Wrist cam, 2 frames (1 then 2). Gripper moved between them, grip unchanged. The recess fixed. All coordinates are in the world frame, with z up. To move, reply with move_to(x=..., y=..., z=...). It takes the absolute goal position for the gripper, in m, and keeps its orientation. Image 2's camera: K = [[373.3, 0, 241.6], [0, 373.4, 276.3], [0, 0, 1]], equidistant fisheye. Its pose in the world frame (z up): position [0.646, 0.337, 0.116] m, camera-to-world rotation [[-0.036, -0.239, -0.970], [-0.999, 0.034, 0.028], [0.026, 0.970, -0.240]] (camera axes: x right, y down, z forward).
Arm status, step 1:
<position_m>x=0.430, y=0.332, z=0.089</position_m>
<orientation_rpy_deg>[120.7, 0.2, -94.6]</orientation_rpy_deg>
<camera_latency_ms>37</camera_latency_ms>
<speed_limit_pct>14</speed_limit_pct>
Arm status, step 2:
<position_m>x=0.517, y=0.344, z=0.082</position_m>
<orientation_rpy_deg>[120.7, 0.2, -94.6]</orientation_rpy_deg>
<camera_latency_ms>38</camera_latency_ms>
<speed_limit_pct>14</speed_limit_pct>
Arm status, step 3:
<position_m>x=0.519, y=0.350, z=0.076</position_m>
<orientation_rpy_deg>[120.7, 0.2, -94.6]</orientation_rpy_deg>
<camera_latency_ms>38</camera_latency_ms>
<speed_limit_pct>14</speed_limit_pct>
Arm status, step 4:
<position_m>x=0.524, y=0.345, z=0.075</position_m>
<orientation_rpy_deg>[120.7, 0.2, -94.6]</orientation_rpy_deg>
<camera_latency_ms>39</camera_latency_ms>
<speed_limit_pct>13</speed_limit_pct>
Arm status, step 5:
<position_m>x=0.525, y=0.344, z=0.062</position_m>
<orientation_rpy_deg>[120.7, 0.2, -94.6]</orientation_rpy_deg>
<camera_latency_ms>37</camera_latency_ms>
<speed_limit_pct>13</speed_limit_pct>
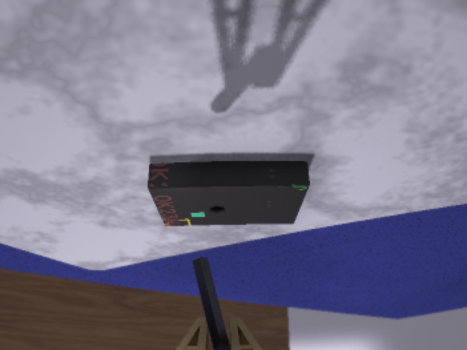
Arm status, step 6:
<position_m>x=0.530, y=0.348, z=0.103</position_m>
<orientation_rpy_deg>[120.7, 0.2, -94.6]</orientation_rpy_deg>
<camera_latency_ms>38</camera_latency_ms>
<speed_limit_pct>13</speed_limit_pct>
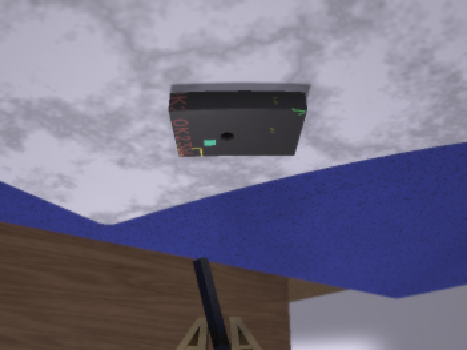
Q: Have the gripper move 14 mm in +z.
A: move_to(x=0.530, y=0.348, z=0.117)
